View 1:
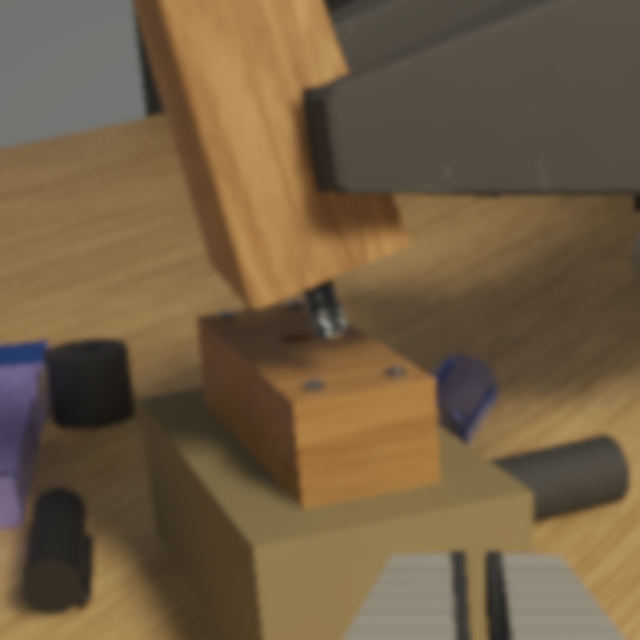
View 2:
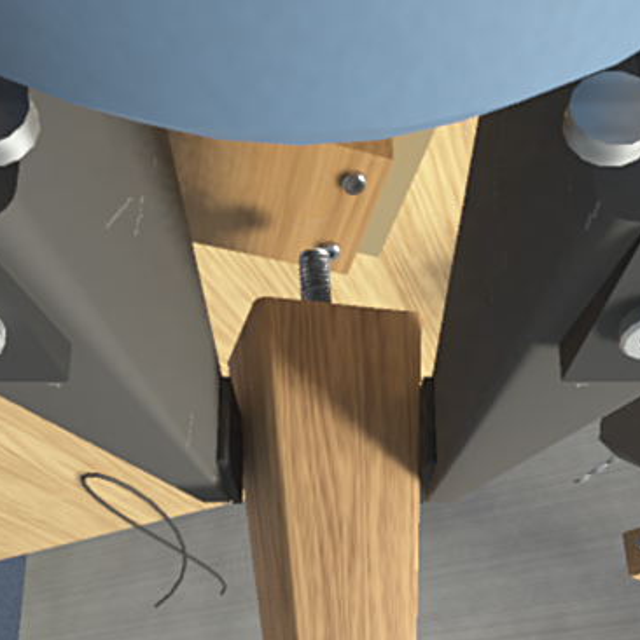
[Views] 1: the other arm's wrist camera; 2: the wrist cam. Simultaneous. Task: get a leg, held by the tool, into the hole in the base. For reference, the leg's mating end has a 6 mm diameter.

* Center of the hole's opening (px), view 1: (297,338)
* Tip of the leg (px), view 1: (332,331)
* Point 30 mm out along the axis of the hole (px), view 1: (283,188)
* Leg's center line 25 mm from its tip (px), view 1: (290,204)
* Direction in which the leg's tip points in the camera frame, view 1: [0.26, 0.82, 0.51]
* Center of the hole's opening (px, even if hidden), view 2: (140,167)
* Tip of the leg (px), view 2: (313,256)
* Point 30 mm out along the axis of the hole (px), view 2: (131,312)
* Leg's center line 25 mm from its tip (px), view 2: (321,390)
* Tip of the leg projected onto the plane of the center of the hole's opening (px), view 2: (312,219)
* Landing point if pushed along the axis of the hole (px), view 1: (336,377)

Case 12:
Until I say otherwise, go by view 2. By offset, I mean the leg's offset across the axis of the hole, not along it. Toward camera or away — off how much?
6.0 mm away from the camera.

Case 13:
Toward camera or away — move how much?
6.0 mm toward the camera.

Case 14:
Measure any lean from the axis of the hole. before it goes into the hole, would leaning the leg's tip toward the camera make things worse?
yes

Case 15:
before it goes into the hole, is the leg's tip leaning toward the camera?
yes

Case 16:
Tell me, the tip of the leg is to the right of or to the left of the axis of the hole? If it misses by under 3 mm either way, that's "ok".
Right

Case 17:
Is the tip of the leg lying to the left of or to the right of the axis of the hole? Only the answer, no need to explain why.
Right

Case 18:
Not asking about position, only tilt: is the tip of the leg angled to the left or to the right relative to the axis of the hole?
Left

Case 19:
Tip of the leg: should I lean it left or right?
Right.

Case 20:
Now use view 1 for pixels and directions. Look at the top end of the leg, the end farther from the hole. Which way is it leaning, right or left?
Left
